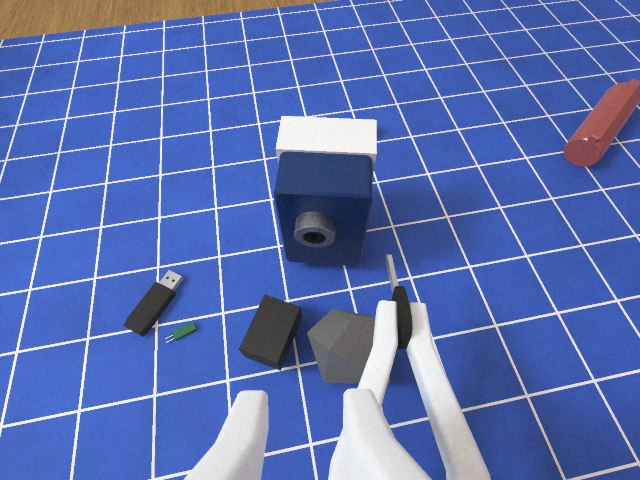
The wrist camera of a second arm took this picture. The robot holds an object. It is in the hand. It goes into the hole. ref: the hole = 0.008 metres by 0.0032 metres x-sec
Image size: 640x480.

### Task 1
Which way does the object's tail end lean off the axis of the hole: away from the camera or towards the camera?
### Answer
Towards

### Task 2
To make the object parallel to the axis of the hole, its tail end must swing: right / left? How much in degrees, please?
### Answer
Left, 6 deg

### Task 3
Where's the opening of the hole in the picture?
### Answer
(314, 237)

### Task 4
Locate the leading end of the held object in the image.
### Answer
(387, 255)

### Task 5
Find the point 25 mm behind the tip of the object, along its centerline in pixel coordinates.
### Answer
(395, 291)

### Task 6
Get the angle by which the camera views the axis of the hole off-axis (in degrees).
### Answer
59 deg

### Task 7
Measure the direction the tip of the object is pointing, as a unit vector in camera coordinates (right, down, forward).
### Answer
[-0.03, -0.72, 0.69]

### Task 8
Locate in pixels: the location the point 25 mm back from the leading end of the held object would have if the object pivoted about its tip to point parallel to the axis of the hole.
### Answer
(388, 296)

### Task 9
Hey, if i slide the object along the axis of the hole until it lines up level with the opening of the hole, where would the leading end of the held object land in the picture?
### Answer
(387, 240)
